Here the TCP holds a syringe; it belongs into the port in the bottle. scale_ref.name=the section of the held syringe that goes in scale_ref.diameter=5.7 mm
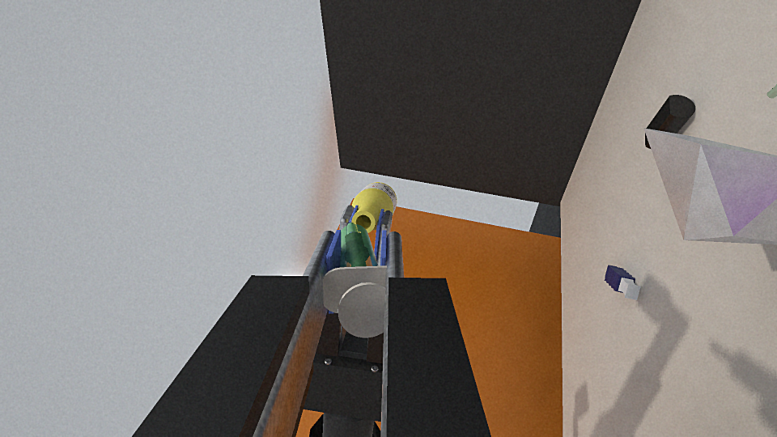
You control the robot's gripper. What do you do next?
Swing the syringe's tail end 13.7° left, pivoting on its tip. Move the syringe 2 mm right and 4 mm toward the bottom of the picture. Then push it straight in.
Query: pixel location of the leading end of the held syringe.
x=351, y=226
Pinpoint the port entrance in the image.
x=363, y=222
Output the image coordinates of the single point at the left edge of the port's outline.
x=355, y=222
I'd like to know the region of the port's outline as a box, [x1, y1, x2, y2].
[355, 214, 370, 229]
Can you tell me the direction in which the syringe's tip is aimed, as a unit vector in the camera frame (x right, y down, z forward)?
[-0.14, -0.24, 0.96]
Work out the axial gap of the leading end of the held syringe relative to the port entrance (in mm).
26
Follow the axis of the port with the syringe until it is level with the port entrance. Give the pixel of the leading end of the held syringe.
x=359, y=215
